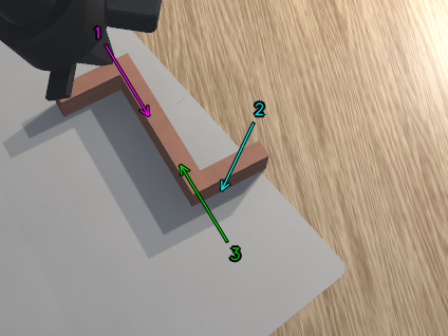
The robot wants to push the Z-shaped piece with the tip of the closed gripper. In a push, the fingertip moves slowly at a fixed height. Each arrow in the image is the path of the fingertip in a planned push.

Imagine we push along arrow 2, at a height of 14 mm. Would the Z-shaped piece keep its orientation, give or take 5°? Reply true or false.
false
